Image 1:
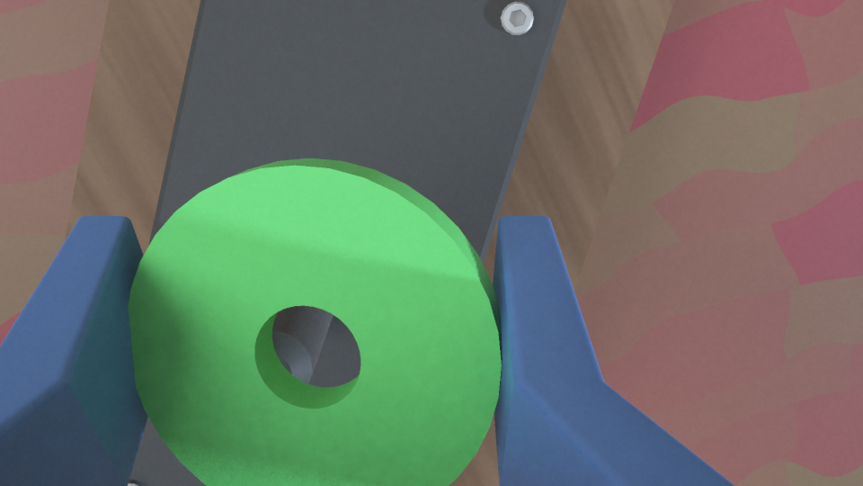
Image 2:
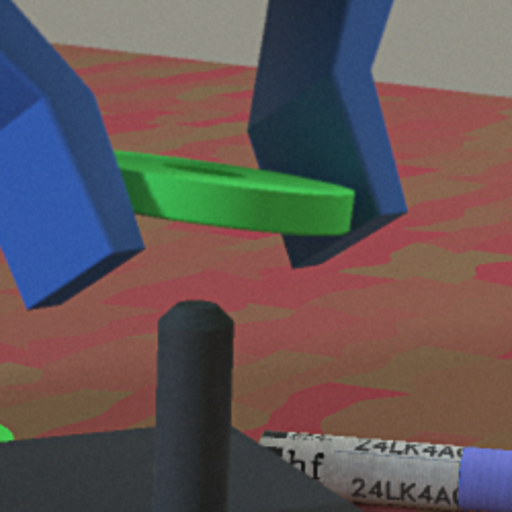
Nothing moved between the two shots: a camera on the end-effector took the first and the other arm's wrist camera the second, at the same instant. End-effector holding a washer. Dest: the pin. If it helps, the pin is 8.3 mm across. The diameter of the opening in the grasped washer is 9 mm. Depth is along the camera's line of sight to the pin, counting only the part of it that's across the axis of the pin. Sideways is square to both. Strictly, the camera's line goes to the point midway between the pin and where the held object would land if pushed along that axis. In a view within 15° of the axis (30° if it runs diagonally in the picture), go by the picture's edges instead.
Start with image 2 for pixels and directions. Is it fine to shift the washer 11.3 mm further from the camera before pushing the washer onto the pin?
No. Swing the washer's tail end 6.4 deg to the left and 6.2 deg nearer to the camera, pivoting on its leading end. Then make that move, and guide it straight on.
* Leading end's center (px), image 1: [321, 339]
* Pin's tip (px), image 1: [269, 374]
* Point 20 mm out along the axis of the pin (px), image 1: [221, 473]
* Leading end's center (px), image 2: [198, 210]
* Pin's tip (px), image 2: [196, 304]
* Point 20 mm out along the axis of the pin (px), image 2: [202, 123]
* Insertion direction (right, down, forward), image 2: [-0.04, 0.98, 0.17]
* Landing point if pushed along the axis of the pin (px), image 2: [194, 329]
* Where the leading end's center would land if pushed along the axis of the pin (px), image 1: [337, 295]
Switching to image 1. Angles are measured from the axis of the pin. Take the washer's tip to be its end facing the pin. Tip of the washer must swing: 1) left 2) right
1
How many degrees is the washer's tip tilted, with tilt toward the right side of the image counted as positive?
7.8°
